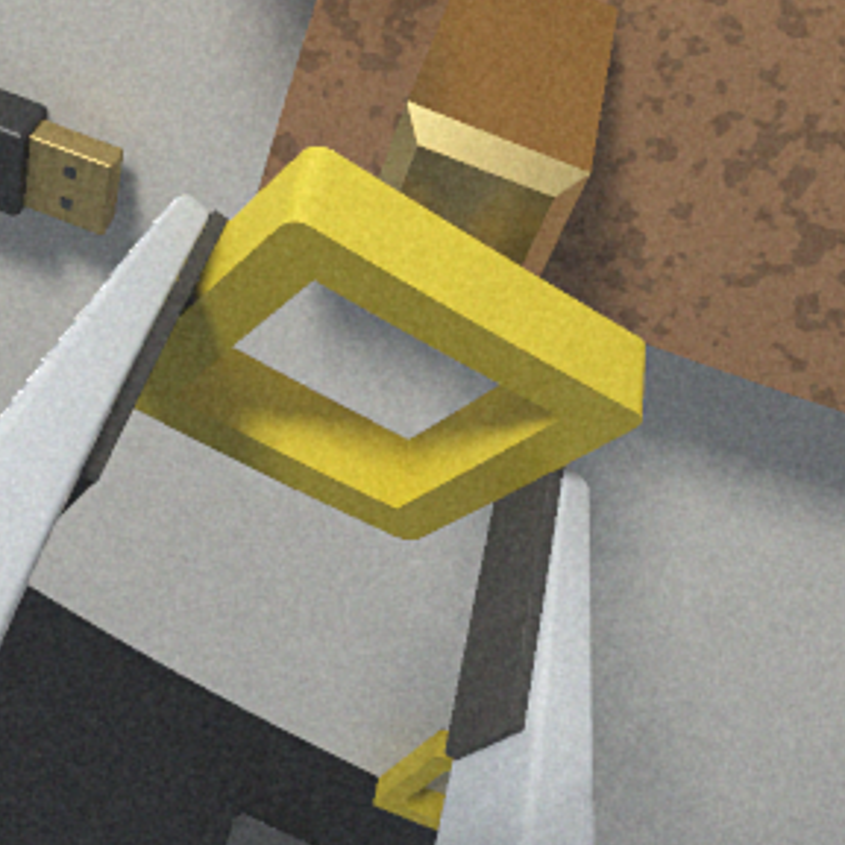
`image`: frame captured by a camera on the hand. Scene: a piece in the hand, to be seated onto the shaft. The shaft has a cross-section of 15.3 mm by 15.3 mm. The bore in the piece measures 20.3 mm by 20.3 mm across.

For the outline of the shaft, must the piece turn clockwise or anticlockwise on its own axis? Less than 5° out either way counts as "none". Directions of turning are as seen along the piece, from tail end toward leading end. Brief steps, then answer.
Across its leading end, its midline runs from x=208, y=239 to x=527, y=416
Matched to the shaft, that would run from x=186, y=276 to x=560, y=387
So it's rolled about 21° clockwise
So: anticlockwise

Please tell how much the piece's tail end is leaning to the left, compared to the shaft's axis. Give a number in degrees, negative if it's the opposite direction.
-5

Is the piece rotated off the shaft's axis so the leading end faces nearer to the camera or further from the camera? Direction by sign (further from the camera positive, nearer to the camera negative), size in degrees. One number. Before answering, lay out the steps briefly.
If it were straight, the piece would be seen about 43° from end-on
It's seen about 55° from end-on
Its tail end leans 55 - 43 = 12° further from the camera, so its leading end points nearer to the camera
So: -12

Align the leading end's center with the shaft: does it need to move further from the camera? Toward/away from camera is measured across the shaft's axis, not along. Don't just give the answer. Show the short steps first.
Leading end at x=375, y=334, shaft at x=463, y=224
Gap along the axis ≈ 12.6 mm
Pushed straight on, it lands at x=409, y=233
Its miss has a component of 24.9 px further from the camera
Scale that way ≈ 9.81 px/mm
Offset = 24.9 / 9.81 = 2.5 mm
So: no
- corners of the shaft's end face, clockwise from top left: x=418, y=144, x=554, y=197, x=506, y=299, x=377, y=250
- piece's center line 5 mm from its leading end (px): x=363, y=391
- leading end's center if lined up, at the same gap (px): x=433, y=326
